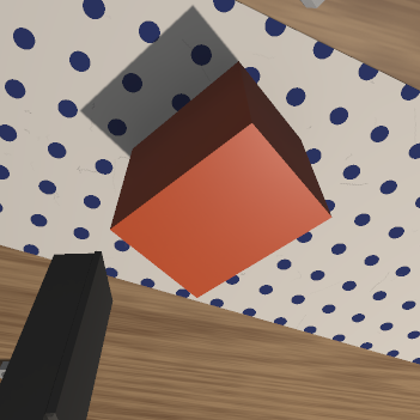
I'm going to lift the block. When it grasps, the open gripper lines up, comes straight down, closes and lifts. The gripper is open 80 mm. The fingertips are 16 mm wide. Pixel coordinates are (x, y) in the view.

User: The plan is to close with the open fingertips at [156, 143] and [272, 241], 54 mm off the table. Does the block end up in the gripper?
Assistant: Yes.
